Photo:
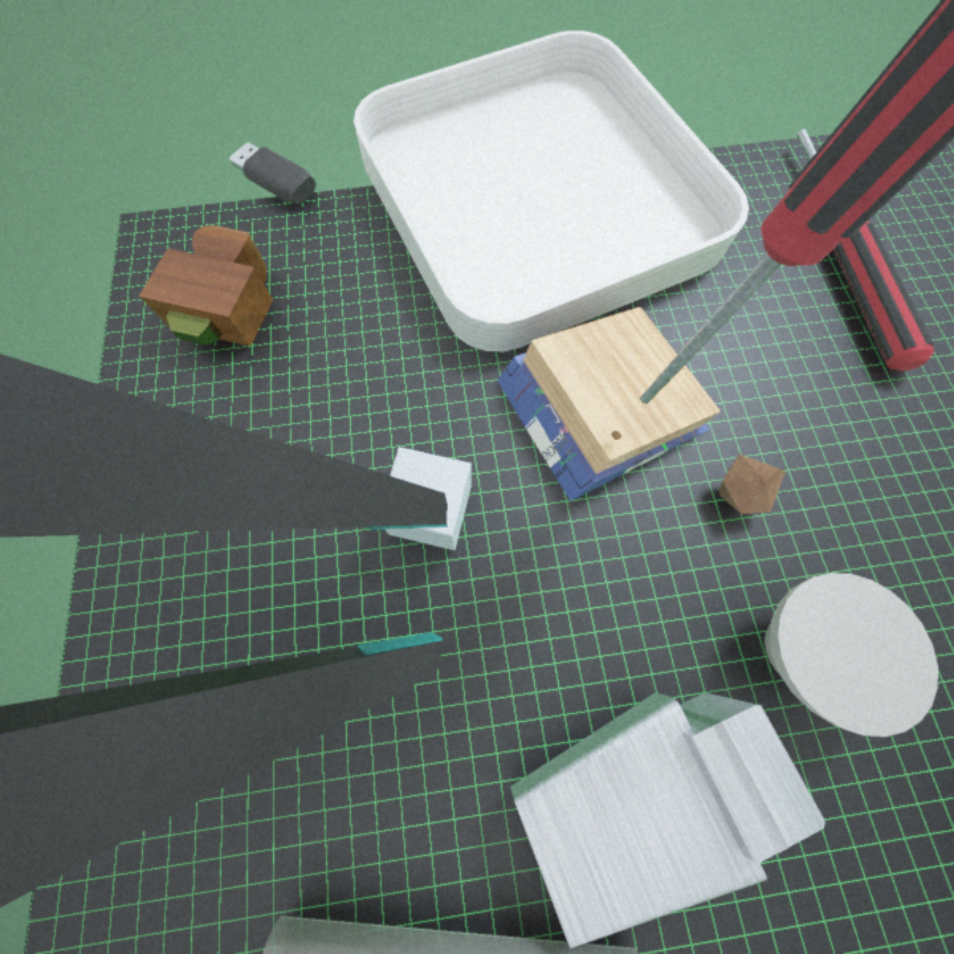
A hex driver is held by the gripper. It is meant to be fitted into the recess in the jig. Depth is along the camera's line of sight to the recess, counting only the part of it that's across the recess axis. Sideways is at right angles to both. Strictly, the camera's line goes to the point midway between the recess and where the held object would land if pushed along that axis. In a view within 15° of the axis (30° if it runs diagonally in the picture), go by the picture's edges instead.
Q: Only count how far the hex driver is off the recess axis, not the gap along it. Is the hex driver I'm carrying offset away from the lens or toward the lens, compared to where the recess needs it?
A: It's offset away from the lens.
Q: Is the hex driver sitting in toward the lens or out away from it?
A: out
